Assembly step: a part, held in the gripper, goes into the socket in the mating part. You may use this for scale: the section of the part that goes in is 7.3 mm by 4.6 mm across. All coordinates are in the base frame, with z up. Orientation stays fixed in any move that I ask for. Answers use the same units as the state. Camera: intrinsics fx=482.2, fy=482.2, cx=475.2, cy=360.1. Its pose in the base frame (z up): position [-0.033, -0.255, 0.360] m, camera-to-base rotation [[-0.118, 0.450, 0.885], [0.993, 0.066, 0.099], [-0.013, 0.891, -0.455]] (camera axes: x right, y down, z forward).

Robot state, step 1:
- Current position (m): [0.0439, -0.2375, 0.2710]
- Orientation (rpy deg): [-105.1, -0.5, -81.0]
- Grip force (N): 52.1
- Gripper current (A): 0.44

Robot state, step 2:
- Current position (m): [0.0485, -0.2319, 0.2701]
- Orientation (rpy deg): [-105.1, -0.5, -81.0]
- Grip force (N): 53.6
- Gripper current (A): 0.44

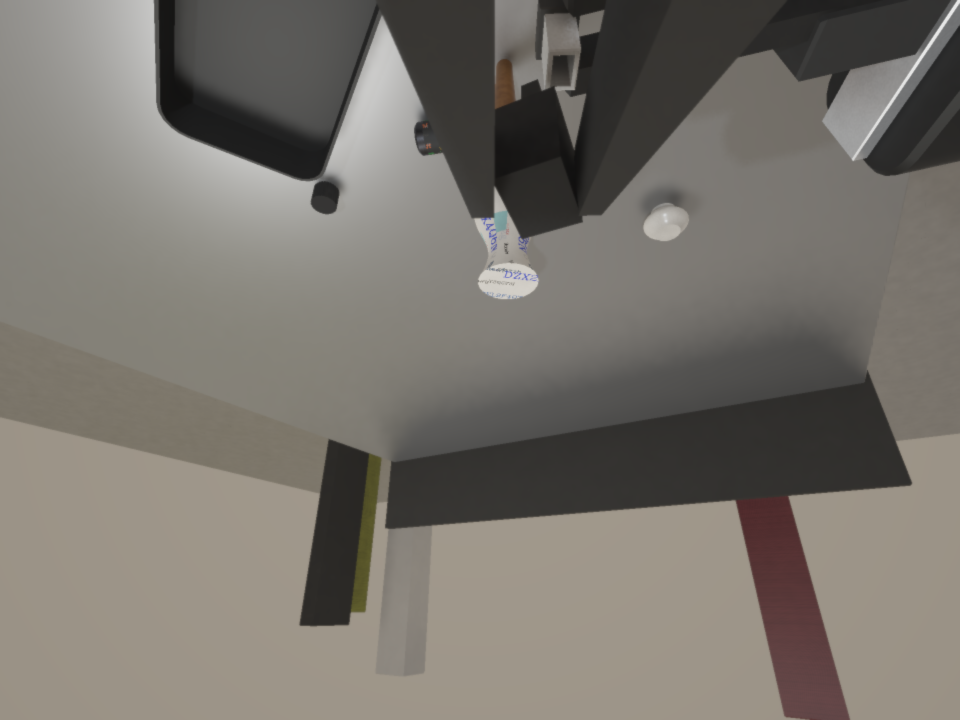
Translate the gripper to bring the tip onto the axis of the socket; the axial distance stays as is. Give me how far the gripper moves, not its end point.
[-0.0049, 0.0067, -0.0001]
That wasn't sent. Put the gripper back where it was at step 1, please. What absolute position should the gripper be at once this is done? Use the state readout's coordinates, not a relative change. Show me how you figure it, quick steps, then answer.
Now at [0.0485, -0.2319, 0.2701]
Move by [-0.0046, -0.0056, 0.0009]
x: 0.0485 - 0.0046 = 0.0439
y: -0.2319 - 0.0056 = -0.2375
z: 0.2701 + 0.0009 = 0.2710
Answer: [0.0439, -0.2375, 0.2710]
